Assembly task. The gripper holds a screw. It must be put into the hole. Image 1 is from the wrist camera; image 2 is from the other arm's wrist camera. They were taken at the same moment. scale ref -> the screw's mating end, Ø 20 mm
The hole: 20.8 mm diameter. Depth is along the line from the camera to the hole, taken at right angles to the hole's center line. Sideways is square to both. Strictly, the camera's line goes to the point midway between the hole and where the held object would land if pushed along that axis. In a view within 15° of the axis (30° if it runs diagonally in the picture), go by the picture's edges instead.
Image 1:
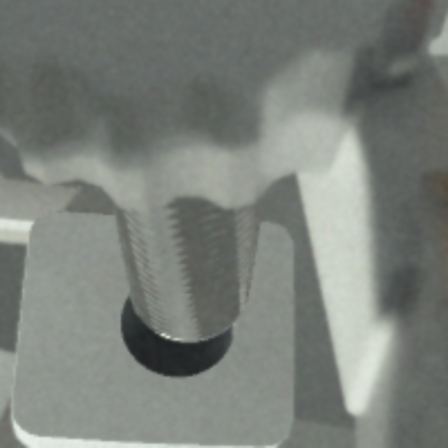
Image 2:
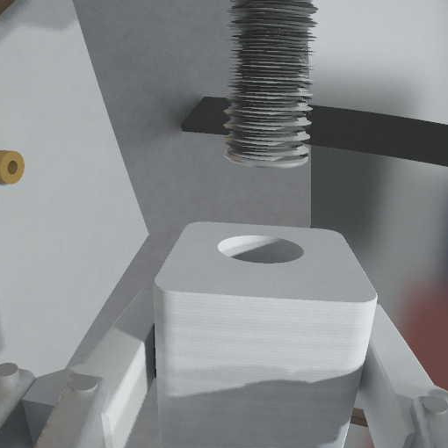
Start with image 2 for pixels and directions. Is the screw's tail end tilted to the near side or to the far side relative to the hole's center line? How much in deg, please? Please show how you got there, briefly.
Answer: Leading end at (265, 158)
30 mm back along its center line: (272, 26)
If it were straight, that would be at (271, 28)
The difference has a component of 2.6 px to the near side
At about 0.8 px/mm, that's 2.6 / 0.8 = 3.2 mm
Its tail end leans asin(3.2 / 30) = 6° that way, so its leading end points to the far side
Answer: near side, 6 deg
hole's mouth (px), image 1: (178, 322)
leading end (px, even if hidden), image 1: (190, 286)
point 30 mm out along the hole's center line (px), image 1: (196, 272)
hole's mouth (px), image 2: (260, 248)
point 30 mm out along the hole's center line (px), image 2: (268, 122)
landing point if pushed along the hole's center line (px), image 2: (260, 248)
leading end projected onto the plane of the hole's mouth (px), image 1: (177, 321)
